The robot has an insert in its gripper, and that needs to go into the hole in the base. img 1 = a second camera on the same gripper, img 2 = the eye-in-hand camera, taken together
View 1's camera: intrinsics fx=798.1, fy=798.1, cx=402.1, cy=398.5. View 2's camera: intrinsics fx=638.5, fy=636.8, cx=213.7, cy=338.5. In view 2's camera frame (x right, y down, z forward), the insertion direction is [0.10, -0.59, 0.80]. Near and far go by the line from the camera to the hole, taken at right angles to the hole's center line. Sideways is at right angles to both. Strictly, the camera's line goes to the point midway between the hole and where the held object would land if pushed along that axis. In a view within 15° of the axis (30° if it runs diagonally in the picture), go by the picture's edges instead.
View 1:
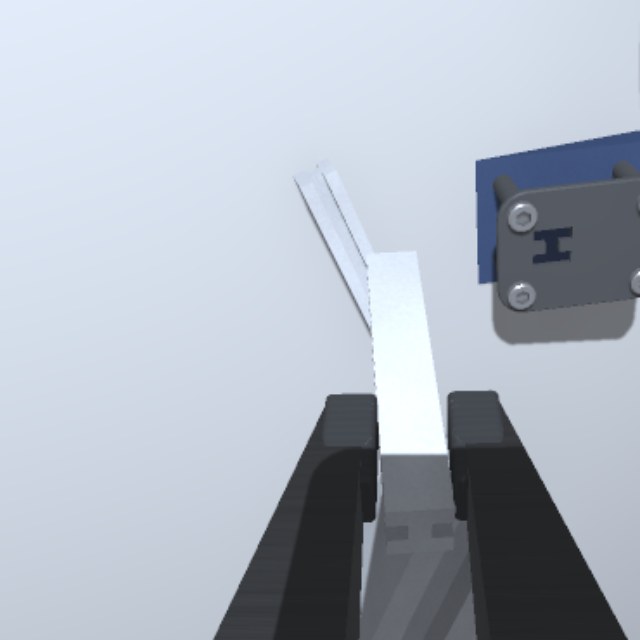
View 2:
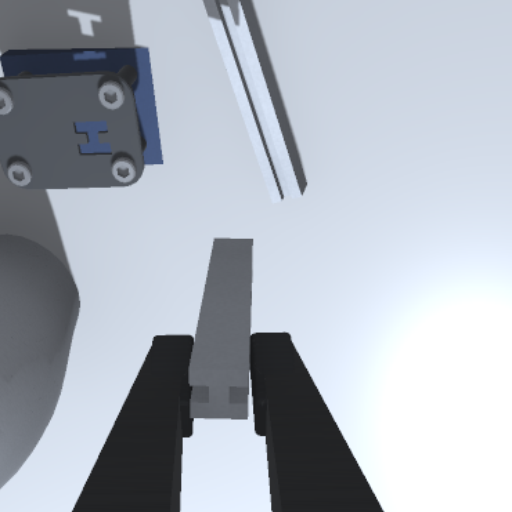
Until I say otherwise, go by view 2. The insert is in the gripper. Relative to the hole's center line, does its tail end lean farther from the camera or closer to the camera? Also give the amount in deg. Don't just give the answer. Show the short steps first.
If it were straight, the insert would be seen about 29° from end-on
It's seen about 21° from end-on
Its tail end leans 29 - 21 = 8° closer to the camera, so its tip points farther from the camera
Answer: Closer, 8°
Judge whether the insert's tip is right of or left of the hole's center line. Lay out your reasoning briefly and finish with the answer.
Tip at (233, 256), hole at (92, 138)
Gap along the axis ≈ 37.5 mm
Pushed straight in, it lands at (243, 191)
Its miss has a component of 160.0 px right
Scale that way ≈ 3.65 px/mm
Offset = 160.0 / 3.65 = 43.8 mm
Answer: Right
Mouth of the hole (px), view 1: (552, 247)
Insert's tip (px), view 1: (391, 273)
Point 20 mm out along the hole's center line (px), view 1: (576, 285)
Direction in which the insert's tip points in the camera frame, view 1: [-0.07, -0.68, 0.73]
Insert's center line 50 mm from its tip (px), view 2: (222, 364)
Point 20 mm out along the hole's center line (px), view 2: (72, 165)
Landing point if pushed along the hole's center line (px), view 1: (375, 198)
